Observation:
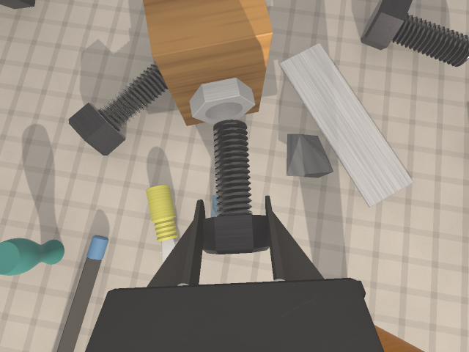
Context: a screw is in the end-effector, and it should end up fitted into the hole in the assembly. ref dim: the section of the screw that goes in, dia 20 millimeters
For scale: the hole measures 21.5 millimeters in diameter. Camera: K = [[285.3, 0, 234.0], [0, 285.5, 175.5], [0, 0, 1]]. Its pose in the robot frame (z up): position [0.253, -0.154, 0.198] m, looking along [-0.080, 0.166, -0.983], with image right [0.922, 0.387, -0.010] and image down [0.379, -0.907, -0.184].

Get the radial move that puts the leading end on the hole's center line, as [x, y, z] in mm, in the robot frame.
[-1.4, -1.0, 3.5]
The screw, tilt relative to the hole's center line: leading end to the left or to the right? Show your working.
Leading end at (229, 125)
50 mm back along its center line: (234, 214)
If it were straight, that would be at (248, 212)
The difference has a component of 13.8 px to the left
At about 1.86 px/mm, that's 13.8 / 1.86 = 7.4 mm
Its tail end leans asin(7.4 / 50) = 9° that way, so its leading end points to the right
Answer: Right
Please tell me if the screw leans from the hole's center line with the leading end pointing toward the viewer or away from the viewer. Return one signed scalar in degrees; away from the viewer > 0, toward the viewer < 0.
1
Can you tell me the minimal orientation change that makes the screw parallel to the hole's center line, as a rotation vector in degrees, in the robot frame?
[0, 0, 9]
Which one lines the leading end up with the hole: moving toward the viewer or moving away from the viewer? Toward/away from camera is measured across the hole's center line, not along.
Toward
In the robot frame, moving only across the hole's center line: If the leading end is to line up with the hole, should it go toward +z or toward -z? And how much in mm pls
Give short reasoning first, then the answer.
Move to the right ≈ -1.6 mm, along [0.82, 0.56, 0.04]
Move away from the viewer ≈ -3.5 mm, along [0.04, 0.03, -1.00]
z: -1.6 × 0.04 + -3.5 × -1.0 = 3.4 mm
Answer: 3.4 mm +z
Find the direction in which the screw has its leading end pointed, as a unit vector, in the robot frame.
[-0.44, 0.90, -0.01]
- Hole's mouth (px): (224, 111)
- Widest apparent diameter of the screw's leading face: 32 px
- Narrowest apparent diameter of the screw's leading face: 12 px
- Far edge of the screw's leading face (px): (231, 131)
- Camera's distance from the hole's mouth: 16.5 cm
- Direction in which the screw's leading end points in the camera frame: [-0.05, -0.98, 0.19]
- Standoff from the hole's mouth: 7.8 mm
